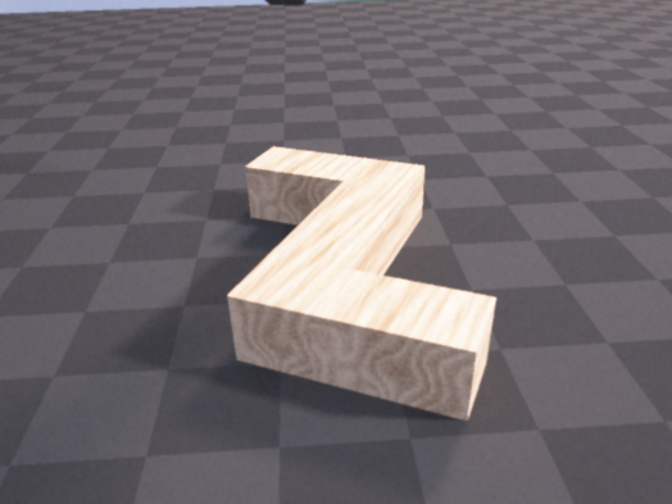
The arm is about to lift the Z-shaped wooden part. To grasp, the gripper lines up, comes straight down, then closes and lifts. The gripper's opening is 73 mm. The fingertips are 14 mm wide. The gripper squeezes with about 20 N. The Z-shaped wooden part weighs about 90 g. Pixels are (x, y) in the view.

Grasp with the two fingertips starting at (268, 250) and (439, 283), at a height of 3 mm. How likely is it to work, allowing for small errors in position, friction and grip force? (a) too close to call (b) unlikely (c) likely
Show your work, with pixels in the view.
Way in: clear.
The fingers overlap it by 22 mm from their tips.
Width at the pads: 27 mm
Once gripped, the pads press on it head-on.
Weight: about 90 g
Center of mass: (345, 248), 3 mm horizontally from the middle of where it's gripped
The pads can hold that.
Answer: c
